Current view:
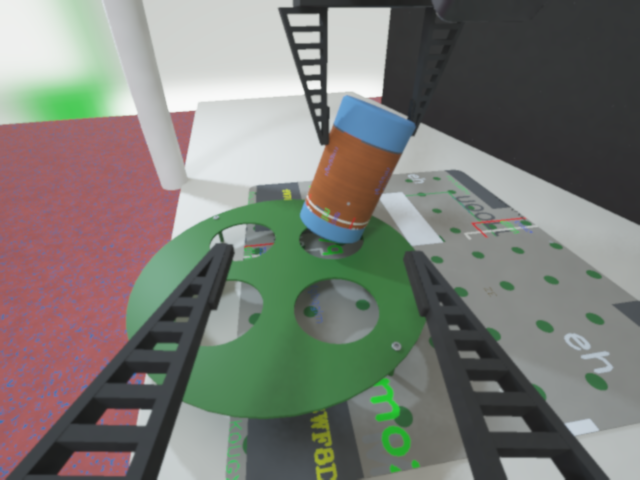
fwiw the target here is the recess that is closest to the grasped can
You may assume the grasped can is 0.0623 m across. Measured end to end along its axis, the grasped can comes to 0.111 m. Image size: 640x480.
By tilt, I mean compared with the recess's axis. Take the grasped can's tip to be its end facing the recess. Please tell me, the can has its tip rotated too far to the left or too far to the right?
Too far to the left.
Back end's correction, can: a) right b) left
b
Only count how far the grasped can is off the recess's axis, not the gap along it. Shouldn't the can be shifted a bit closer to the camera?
Yes
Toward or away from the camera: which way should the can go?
Toward the camera
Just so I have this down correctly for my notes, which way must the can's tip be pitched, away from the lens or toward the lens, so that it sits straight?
Away
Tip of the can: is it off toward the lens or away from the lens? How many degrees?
Toward the lens, 7°
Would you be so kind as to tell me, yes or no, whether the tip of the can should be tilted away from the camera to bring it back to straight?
Yes
